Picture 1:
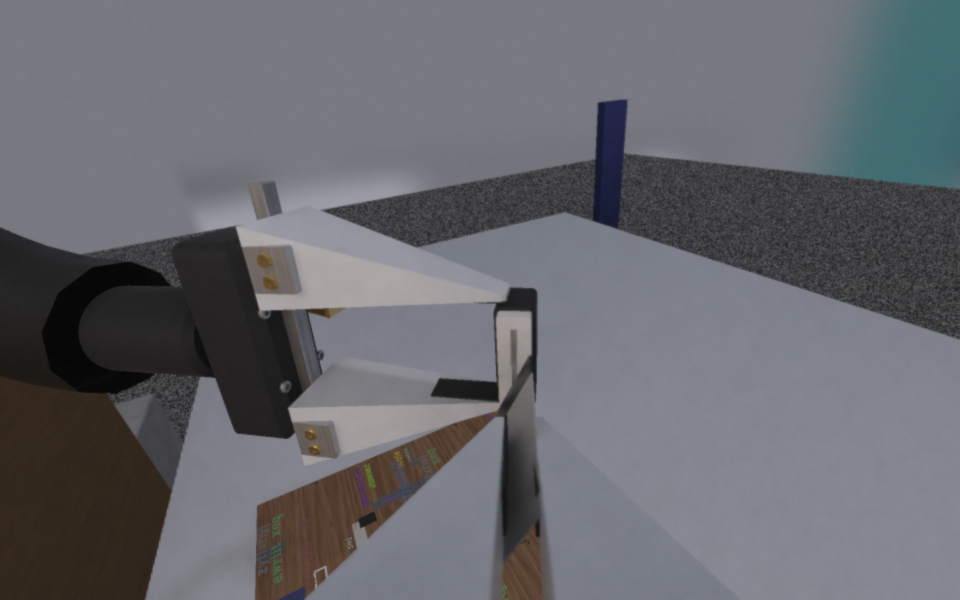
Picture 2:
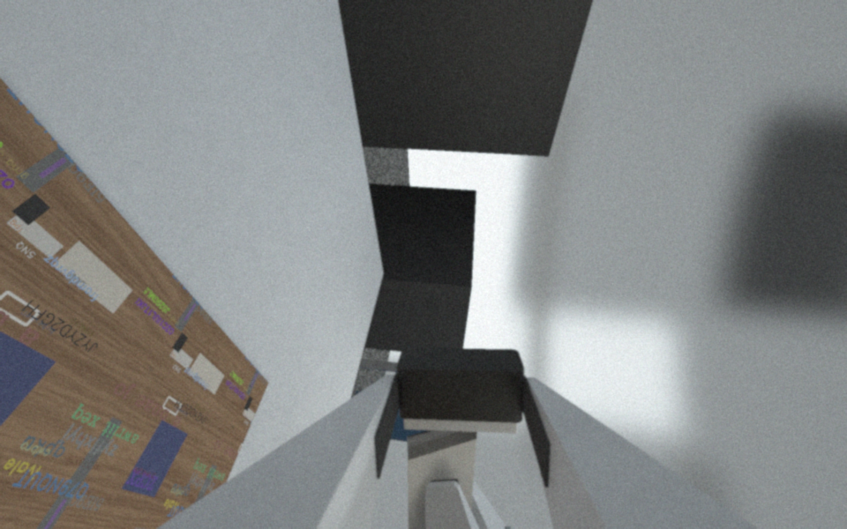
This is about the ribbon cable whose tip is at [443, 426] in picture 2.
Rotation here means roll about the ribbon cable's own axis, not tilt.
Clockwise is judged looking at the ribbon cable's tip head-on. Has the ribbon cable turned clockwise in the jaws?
no
